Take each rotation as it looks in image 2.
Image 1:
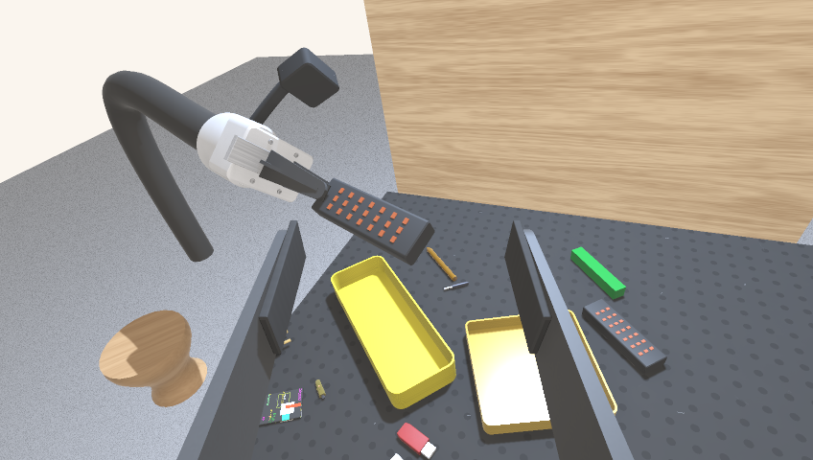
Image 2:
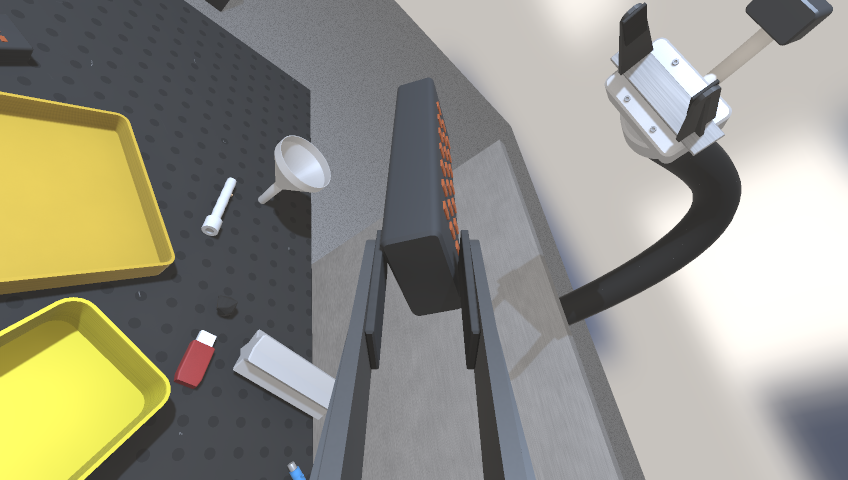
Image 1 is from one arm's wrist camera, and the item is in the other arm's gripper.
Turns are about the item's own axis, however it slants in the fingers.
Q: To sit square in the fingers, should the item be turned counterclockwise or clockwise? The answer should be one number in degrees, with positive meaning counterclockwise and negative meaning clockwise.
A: -16
